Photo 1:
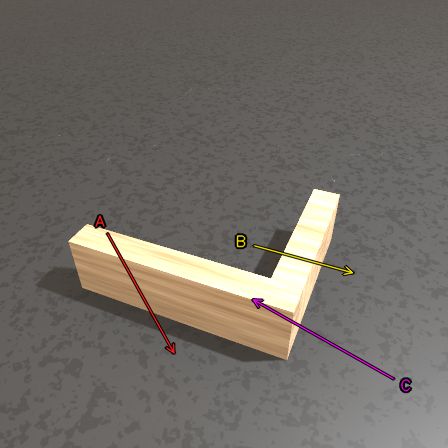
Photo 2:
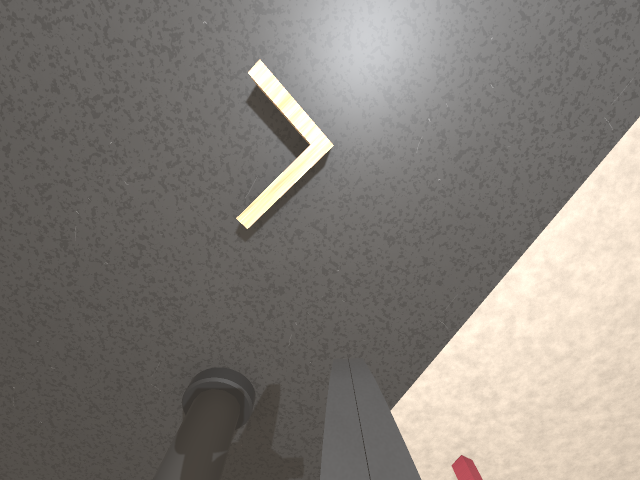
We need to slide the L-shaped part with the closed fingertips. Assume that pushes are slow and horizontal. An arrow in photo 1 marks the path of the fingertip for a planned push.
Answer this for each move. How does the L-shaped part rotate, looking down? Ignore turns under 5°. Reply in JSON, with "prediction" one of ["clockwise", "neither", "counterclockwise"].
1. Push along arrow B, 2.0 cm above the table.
{"prediction": "clockwise"}
